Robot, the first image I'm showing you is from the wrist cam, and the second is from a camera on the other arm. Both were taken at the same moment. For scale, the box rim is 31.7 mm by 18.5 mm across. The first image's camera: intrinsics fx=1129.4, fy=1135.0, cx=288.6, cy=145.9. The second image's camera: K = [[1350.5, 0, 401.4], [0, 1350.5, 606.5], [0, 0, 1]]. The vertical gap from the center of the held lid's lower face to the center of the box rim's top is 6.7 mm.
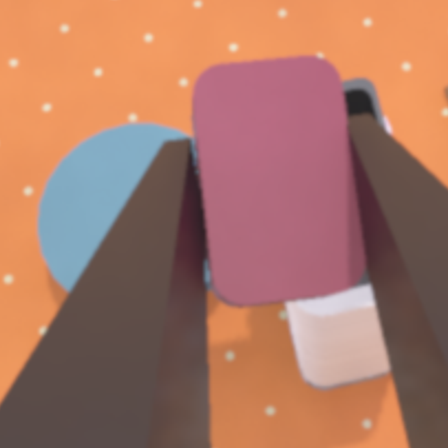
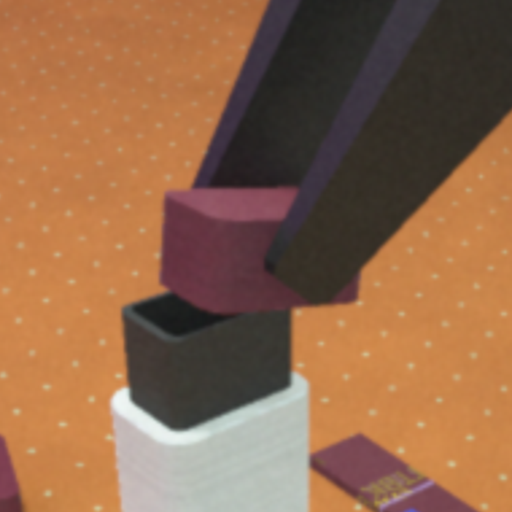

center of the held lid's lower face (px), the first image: (269, 191)
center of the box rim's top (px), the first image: (342, 169)
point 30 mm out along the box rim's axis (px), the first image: (344, 102)
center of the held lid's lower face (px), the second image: (260, 291)
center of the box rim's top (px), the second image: (207, 302)
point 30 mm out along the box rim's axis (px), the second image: (201, 157)
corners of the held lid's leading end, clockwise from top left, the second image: (149, 280), (301, 270), (367, 302), (212, 315)
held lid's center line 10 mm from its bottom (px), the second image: (264, 240)
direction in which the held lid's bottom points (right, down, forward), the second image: [-0.14, 0.87, 0.47]
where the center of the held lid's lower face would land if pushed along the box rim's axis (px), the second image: (260, 322)
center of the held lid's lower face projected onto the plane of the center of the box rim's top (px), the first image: (271, 204)
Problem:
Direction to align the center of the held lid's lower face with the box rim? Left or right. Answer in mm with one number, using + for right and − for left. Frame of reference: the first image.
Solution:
12.3
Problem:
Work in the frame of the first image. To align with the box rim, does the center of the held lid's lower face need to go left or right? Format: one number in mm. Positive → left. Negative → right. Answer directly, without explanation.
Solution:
-12.3
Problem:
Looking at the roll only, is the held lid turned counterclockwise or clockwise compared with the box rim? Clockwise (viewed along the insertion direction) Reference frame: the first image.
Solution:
clockwise
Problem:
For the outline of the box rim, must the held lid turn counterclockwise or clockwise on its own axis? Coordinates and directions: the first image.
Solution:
counterclockwise
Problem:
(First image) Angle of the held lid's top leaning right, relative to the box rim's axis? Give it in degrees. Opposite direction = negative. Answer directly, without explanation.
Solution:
7
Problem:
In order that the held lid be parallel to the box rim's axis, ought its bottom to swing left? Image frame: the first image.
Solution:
no
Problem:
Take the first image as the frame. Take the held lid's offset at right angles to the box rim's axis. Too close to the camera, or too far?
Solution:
Too close.
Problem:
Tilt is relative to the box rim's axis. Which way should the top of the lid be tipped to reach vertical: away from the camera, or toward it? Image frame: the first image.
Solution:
away
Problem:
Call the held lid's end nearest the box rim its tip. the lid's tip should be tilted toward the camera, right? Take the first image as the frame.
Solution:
yes
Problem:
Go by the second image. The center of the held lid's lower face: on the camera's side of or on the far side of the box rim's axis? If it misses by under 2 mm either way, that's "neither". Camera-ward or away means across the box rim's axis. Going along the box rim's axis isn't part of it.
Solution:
camera's side
